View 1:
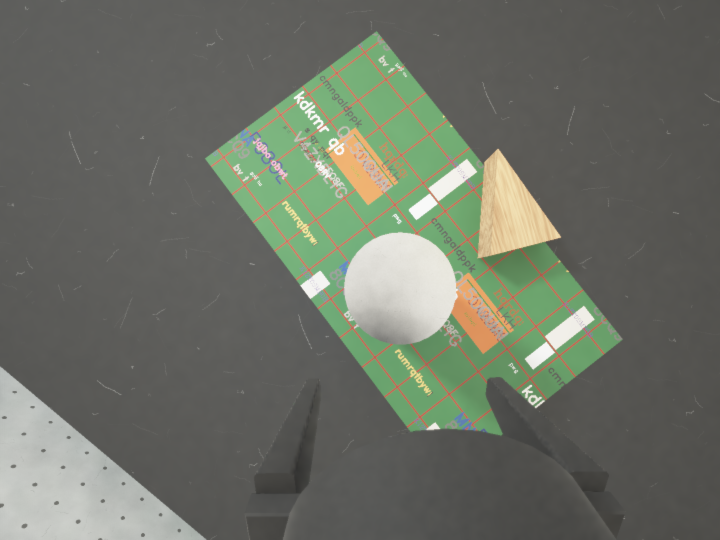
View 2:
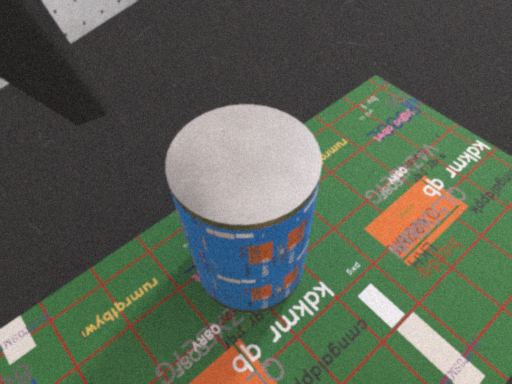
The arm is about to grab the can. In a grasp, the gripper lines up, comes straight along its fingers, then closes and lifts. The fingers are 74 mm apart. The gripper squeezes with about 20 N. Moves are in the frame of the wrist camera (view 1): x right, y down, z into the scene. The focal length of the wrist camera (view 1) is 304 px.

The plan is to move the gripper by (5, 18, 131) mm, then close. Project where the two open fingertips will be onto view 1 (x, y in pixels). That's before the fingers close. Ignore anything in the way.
(346, 350) and (430, 349)

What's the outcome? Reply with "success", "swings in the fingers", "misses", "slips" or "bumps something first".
misses

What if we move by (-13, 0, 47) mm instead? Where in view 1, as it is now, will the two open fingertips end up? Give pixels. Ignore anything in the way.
(309, 356) and (432, 355)

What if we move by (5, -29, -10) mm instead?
(331, 326) and (509, 325)
